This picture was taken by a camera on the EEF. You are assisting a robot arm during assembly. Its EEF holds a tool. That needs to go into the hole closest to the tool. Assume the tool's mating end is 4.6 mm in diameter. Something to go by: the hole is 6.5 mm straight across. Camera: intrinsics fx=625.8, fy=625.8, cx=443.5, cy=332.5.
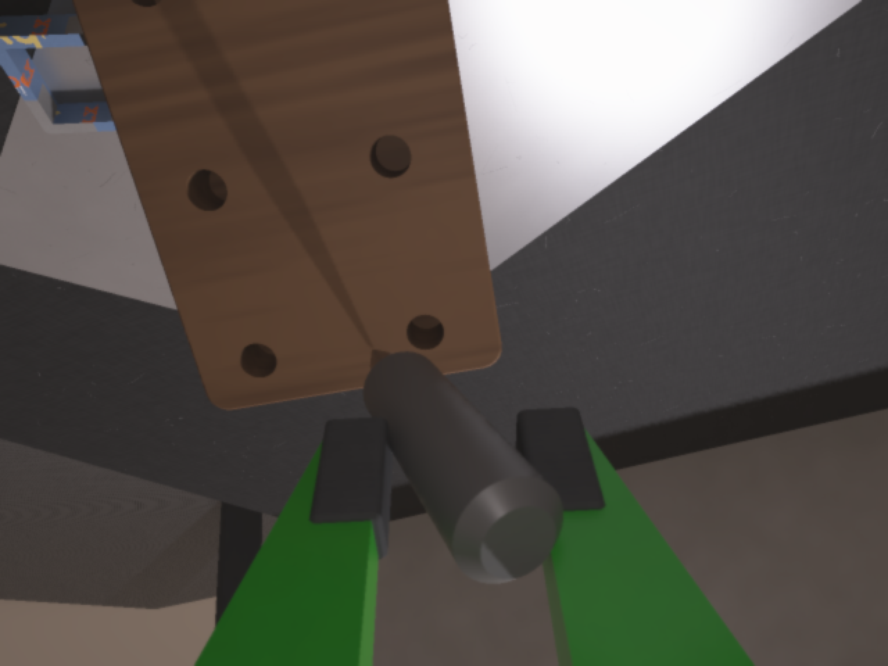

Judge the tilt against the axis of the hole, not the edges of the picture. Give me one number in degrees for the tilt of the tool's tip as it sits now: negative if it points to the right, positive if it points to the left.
+19°
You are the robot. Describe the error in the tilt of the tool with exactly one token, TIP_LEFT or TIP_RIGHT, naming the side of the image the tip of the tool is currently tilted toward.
TIP_LEFT
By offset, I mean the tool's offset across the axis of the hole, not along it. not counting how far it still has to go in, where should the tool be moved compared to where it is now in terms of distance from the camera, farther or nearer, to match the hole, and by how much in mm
nearer, 4.8 mm
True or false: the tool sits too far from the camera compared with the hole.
True
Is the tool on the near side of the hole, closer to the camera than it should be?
No
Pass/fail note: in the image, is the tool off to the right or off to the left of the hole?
Off to the left
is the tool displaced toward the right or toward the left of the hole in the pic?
toward the left
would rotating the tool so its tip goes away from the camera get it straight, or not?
no
